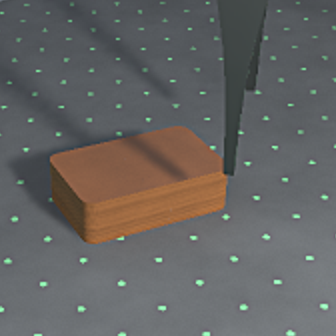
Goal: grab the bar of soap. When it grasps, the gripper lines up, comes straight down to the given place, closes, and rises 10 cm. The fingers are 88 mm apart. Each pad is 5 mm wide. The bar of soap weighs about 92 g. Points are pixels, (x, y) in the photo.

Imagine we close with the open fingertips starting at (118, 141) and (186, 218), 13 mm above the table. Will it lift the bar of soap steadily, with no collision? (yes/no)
yes
